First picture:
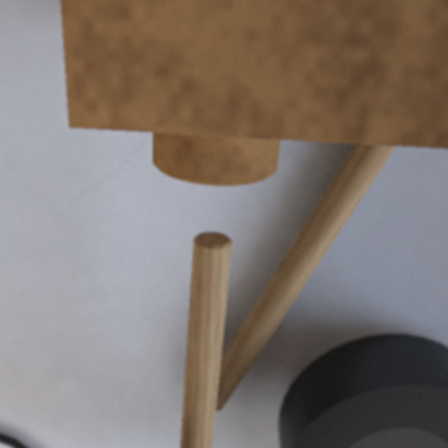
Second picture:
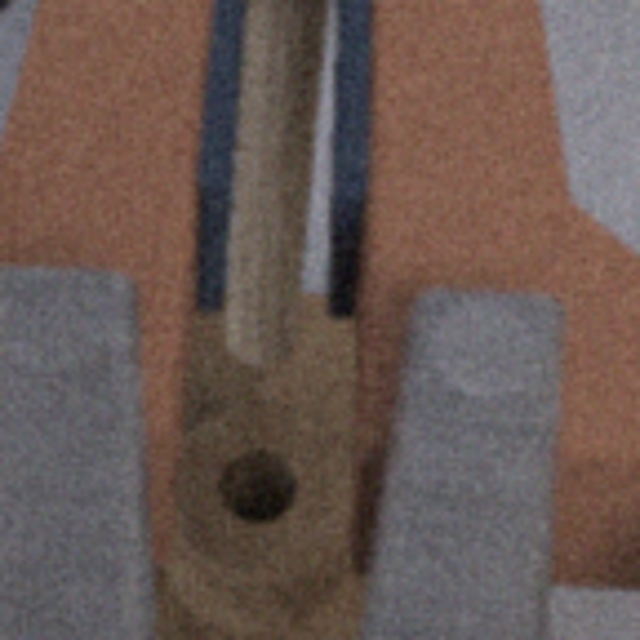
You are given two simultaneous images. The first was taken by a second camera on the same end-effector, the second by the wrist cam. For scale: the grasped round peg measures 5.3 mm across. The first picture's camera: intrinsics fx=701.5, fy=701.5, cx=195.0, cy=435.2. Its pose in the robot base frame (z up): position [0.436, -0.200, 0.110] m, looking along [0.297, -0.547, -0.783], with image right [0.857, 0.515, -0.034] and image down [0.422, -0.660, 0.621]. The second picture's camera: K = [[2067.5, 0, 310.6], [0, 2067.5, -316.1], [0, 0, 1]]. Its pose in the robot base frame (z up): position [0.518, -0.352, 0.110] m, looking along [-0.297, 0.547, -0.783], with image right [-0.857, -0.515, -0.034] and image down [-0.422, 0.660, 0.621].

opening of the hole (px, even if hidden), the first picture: (214, 165)
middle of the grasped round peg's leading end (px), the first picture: (213, 238)
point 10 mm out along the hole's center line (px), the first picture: (210, 245)
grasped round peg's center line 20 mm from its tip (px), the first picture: (202, 363)
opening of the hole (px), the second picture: (258, 485)
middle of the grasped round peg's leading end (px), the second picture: (261, 337)
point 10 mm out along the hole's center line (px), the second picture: (262, 412)
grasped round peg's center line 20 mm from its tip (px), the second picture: (275, 169)
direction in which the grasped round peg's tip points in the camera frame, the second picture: [-0.06, 0.78, 0.62]
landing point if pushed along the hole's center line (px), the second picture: (257, 421)
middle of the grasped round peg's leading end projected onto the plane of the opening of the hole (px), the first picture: (218, 152)
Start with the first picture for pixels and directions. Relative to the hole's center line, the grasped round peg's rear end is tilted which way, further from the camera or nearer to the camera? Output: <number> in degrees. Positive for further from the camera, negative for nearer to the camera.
0
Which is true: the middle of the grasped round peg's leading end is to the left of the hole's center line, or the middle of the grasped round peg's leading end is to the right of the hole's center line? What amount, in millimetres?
0 mm
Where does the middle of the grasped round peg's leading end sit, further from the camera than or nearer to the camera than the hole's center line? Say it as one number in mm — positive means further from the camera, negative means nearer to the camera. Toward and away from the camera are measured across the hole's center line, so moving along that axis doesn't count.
5
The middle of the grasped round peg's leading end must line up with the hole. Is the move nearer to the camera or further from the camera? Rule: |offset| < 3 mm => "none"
nearer
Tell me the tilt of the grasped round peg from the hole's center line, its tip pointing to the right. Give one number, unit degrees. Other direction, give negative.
1
